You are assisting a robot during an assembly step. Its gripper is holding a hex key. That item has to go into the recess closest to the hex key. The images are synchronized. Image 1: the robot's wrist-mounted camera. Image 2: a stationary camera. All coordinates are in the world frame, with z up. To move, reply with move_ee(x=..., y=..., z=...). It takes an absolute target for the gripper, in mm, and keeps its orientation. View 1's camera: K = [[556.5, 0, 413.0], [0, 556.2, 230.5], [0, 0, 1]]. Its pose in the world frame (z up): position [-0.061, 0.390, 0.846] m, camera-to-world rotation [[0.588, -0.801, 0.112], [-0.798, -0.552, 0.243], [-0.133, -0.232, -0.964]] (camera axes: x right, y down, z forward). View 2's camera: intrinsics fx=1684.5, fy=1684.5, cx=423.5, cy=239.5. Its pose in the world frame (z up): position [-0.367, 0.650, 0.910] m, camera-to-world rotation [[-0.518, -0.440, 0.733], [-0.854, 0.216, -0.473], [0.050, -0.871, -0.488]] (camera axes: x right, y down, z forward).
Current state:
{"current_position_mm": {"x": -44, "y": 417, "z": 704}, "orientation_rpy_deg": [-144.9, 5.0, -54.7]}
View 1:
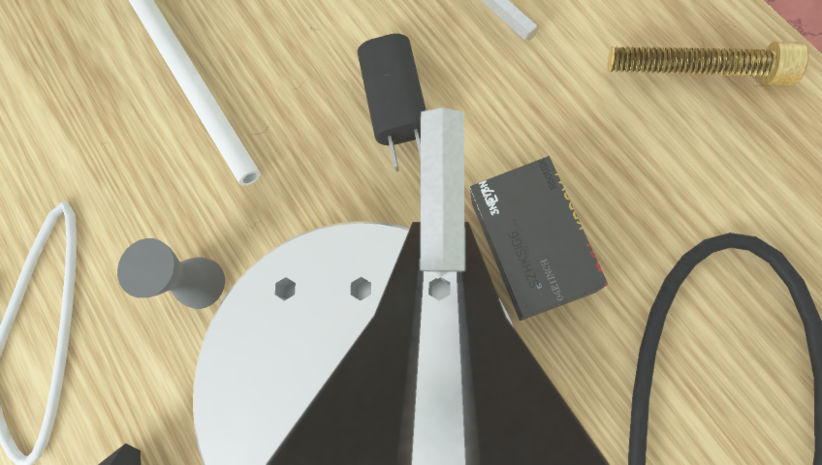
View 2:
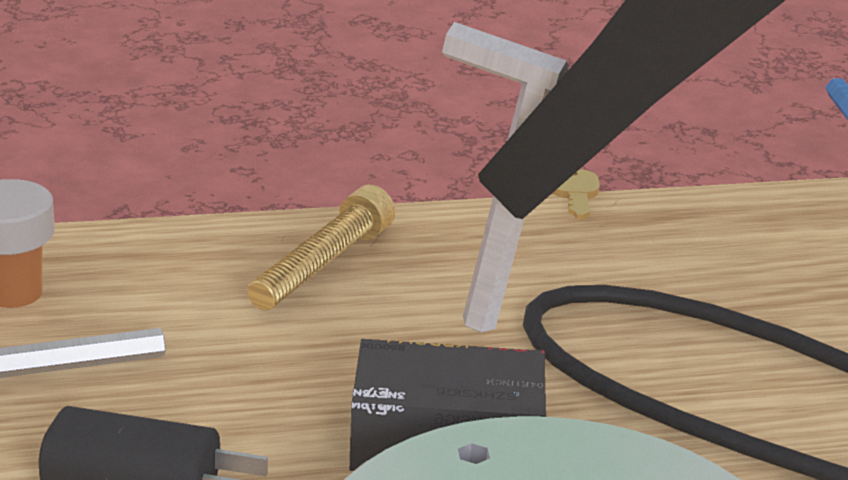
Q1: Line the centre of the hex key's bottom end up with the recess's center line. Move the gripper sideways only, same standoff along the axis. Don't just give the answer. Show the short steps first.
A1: Now at {"x": -44, "y": 417, "z": 704}
Move by {"x": -4, "y": 1, "z": 0}
x: -44 - 4 = -48
y: 417 + 1 = 418
z: 704 + 0 = 704
Answer: move_ee(x=-48, y=418, z=704)
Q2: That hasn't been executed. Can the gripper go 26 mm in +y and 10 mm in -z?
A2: move_ee(x=-44, y=443, z=694)
